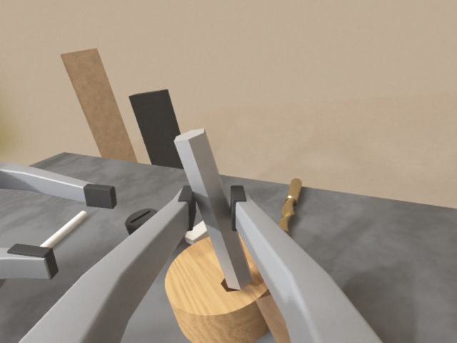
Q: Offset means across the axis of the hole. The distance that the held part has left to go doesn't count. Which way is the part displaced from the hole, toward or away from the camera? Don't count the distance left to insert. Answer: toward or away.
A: toward
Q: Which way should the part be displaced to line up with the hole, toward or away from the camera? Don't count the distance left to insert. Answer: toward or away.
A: away
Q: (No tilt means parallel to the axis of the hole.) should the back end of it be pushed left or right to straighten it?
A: right
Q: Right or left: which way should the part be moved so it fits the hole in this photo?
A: left
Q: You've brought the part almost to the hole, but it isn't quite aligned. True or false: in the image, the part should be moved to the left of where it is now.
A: True
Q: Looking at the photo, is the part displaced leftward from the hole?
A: No
